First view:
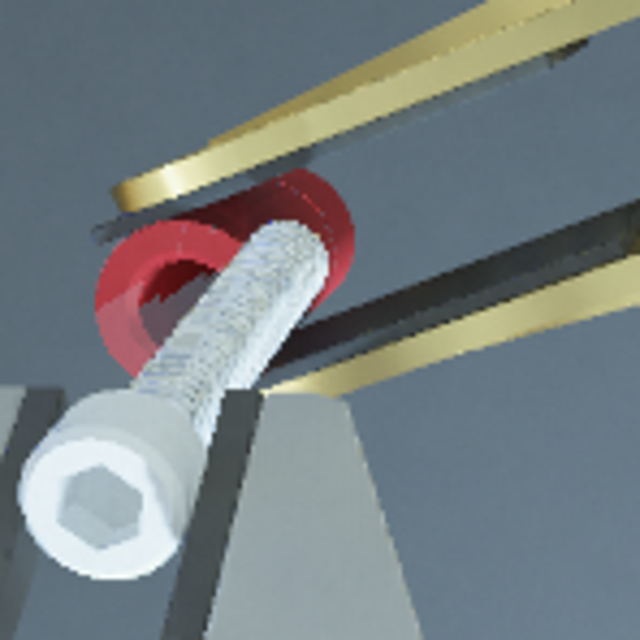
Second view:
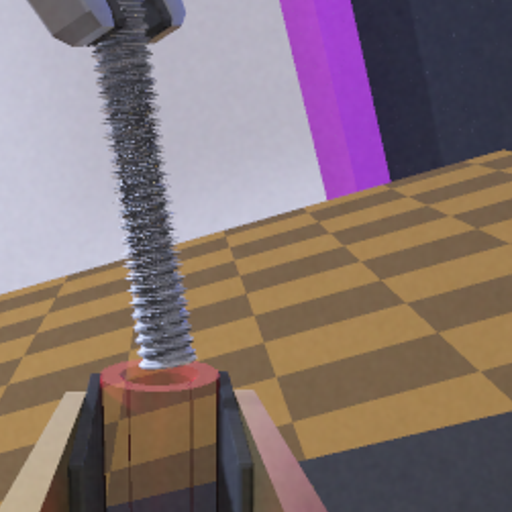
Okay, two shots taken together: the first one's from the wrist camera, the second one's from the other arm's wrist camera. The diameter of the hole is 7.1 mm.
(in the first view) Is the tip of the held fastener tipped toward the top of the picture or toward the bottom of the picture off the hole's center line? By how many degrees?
10° up

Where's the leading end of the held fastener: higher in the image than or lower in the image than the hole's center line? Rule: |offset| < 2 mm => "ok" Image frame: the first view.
Higher

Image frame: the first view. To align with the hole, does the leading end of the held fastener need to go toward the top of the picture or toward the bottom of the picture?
Down

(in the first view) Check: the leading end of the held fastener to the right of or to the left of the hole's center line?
Right

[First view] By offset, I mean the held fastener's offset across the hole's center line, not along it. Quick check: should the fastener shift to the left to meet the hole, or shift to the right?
It should shift to the left.
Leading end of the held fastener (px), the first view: (288, 259)
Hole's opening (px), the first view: (184, 309)
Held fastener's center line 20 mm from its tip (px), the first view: (212, 358)
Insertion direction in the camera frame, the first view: [0.00, -0.23, 0.97]
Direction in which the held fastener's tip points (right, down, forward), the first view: [0.07, -0.40, 0.91]
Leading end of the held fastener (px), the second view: (168, 364)
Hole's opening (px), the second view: (159, 374)
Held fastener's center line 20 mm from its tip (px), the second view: (138, 161)
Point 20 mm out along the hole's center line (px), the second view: (157, 187)
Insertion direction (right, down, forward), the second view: [0.01, 0.94, 0.35]
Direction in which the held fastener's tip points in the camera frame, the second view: [0.15, 0.96, 0.23]
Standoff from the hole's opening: 3.7 mm
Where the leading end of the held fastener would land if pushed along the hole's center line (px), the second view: (168, 399)
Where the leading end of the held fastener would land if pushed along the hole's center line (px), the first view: (297, 251)

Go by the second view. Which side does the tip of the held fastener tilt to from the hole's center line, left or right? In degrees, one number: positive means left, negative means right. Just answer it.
-8

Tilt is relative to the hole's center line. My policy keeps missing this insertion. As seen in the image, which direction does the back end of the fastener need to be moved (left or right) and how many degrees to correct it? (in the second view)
Right, 8 degrees

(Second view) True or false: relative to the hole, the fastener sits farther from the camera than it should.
False

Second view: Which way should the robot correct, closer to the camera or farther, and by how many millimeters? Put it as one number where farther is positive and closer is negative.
+9.4 mm
